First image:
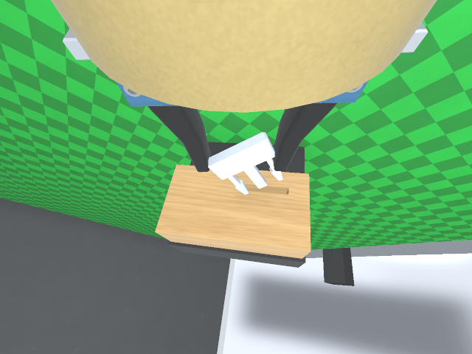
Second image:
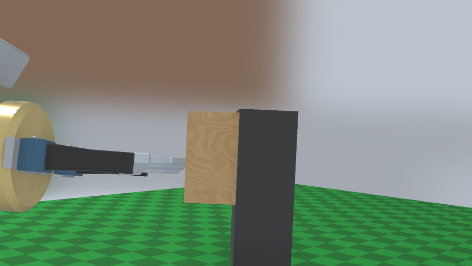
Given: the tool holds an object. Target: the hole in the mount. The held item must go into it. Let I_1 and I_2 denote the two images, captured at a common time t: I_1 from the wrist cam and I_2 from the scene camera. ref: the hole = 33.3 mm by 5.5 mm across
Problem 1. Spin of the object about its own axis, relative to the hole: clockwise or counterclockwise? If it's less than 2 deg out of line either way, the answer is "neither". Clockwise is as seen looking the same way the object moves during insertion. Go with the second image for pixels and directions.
Counterclockwise
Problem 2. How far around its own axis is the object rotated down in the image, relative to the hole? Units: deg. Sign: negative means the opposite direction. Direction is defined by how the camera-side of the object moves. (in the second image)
-20
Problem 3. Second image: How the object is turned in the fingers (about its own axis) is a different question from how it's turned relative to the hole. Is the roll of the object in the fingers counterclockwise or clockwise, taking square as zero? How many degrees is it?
Counterclockwise, 12 deg
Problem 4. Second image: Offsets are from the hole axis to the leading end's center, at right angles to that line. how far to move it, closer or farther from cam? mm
farther, 2 mm
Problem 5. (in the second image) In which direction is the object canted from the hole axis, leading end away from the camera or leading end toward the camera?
Away
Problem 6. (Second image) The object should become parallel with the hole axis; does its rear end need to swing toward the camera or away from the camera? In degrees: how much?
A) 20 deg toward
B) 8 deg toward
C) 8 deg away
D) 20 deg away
D
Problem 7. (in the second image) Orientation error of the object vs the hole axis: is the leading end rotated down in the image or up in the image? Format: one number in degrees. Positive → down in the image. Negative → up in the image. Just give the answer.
0
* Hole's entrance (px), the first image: (265, 189)
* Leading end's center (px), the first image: (262, 184)
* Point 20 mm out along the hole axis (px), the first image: (265, 175)
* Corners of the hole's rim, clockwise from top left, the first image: (242, 183), (288, 187), (288, 194), (241, 190)
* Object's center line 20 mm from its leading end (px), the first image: (252, 171)
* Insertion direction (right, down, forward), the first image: [0.10, 0.48, 0.87]
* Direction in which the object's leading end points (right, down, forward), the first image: [0.43, 0.45, 0.78]
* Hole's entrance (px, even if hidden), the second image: (190, 165)
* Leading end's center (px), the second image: (183, 166)
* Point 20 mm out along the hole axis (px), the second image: (163, 163)
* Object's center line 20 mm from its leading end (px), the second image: (156, 165)
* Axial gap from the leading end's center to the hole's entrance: 5 mm
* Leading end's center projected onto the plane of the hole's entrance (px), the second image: (190, 166)
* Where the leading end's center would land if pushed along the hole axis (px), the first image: (262, 187)
